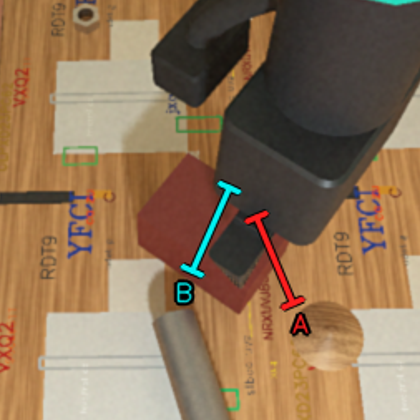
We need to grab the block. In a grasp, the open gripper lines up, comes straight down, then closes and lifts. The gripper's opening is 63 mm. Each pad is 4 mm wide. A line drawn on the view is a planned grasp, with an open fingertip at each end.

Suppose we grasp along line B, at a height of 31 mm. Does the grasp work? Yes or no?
Yes
